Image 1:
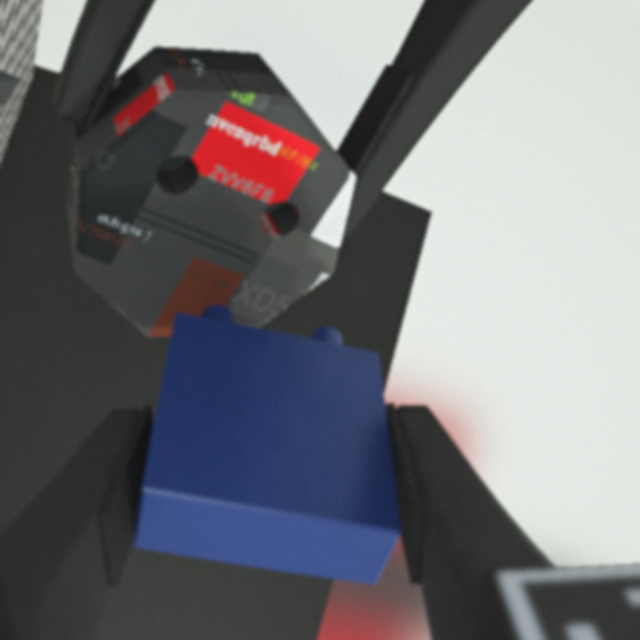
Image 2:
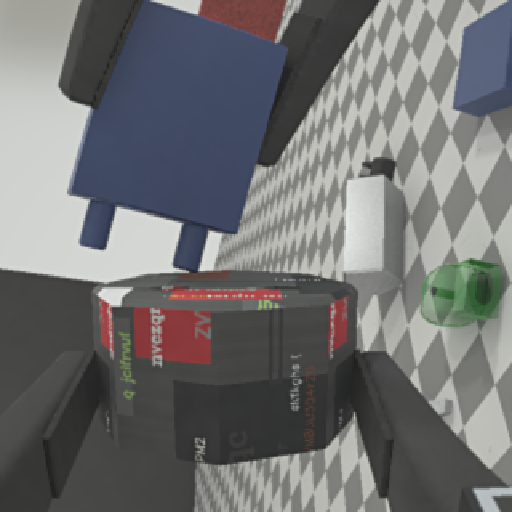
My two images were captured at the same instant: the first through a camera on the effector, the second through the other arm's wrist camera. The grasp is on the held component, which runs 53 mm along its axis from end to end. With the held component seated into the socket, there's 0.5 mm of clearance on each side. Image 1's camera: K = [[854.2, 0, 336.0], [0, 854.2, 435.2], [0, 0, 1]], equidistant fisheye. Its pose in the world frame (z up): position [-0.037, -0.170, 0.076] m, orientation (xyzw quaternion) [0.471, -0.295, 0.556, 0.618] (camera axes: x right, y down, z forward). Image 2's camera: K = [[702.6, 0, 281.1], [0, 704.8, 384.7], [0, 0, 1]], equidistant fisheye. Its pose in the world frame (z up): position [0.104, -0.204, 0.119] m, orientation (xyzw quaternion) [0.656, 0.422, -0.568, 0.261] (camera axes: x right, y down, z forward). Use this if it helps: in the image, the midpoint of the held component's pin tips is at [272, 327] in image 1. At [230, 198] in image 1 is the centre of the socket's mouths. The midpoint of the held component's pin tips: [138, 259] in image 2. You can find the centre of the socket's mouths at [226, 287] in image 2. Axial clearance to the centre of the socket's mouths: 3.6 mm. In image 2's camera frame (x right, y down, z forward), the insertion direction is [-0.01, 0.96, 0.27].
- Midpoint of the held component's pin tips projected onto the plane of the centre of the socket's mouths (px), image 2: [139, 276]
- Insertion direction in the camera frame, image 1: [-0.31, -0.66, 0.69]
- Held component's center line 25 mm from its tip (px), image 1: [269, 413]
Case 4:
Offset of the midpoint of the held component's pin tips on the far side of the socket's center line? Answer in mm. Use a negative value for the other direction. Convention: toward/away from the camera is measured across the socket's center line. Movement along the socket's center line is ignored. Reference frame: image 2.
20.5
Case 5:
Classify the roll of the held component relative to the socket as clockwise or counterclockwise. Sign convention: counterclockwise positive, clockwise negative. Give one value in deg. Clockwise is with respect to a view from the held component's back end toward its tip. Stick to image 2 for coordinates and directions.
19
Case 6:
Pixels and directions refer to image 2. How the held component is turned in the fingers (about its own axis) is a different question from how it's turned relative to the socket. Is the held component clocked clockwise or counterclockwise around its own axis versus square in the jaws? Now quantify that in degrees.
15° clockwise
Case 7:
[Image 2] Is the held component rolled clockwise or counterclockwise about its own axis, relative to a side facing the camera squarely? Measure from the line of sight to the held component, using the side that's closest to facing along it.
Counterclockwise
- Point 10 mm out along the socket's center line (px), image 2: [226, 233]
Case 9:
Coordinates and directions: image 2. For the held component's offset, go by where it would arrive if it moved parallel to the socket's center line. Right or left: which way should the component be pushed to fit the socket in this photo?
It should be pushed to the right.
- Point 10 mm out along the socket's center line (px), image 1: [243, 225]
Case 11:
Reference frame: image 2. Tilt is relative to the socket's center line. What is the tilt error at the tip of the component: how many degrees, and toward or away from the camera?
5° toward the camera
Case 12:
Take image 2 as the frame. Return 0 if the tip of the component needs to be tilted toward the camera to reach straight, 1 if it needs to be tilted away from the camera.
1
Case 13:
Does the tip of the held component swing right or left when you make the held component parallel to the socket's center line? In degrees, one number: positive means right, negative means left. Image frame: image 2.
15
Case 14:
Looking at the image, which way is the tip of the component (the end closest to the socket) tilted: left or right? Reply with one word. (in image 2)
left
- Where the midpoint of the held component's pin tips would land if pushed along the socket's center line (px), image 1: [267, 316]
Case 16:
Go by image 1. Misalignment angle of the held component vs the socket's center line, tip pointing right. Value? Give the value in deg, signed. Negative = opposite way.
14
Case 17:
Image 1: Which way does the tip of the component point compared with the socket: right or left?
Right
